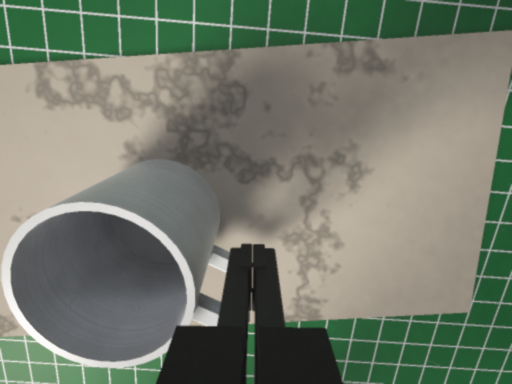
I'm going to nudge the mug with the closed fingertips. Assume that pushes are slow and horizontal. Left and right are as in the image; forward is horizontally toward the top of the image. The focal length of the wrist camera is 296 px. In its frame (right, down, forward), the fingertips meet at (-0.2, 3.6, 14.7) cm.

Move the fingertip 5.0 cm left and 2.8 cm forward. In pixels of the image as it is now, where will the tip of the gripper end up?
(145, 212)

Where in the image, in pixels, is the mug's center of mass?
(154, 242)

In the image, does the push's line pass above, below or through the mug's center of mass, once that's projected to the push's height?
Above it

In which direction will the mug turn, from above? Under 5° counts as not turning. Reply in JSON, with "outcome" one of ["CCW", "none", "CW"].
{"outcome": "CCW"}
